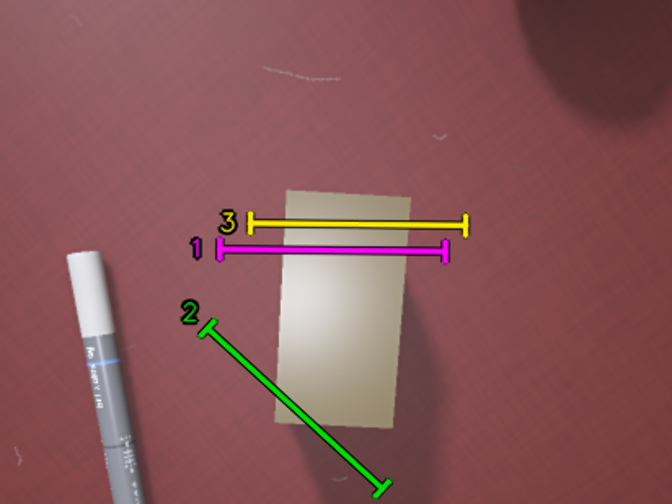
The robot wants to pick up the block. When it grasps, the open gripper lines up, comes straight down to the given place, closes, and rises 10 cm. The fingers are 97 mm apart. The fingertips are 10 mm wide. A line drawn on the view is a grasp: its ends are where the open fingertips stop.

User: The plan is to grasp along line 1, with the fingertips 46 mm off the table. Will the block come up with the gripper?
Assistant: Yes
